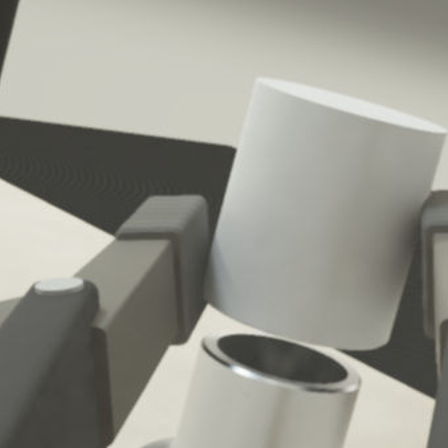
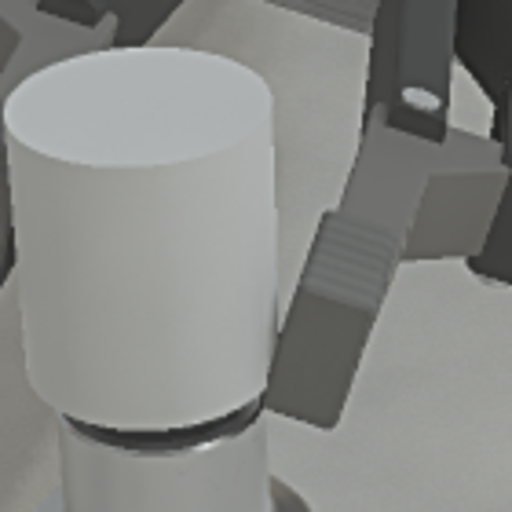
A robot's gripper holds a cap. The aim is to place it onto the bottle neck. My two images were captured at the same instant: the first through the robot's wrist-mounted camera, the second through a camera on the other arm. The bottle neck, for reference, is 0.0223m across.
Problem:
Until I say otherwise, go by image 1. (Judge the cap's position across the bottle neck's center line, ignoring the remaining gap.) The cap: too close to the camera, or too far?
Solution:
Too far

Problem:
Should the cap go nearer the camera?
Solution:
Yes

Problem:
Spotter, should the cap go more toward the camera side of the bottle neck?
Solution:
Yes
